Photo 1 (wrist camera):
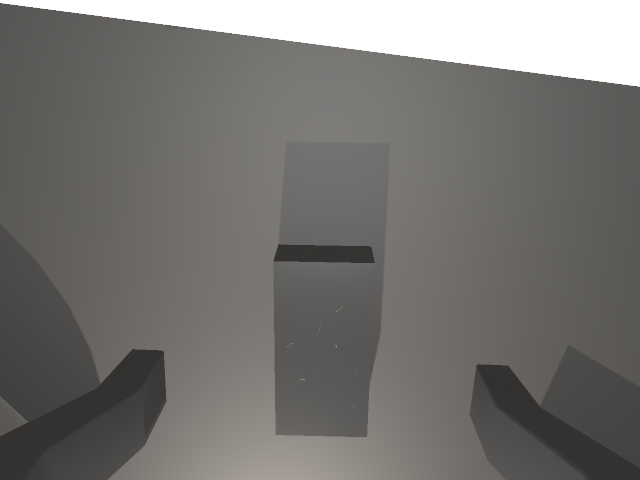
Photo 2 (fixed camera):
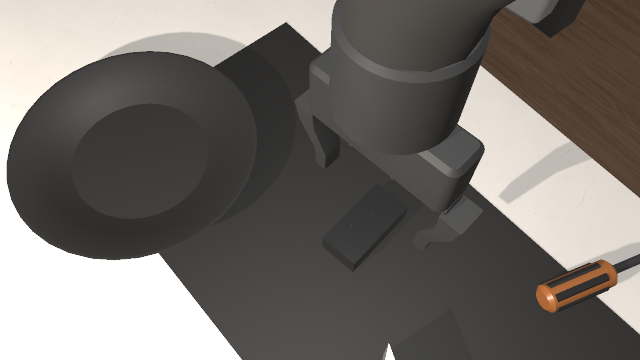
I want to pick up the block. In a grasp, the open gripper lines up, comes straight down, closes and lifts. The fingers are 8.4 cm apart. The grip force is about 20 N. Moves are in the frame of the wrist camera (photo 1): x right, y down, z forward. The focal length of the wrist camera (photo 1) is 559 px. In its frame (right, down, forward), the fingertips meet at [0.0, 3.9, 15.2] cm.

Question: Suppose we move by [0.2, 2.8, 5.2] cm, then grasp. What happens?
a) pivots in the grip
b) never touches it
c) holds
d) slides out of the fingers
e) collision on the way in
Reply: c

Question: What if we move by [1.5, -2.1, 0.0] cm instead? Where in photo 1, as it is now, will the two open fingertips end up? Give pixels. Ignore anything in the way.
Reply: [218, 301] and [526, 314]

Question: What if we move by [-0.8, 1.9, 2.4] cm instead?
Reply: [160, 419] and [426, 431]
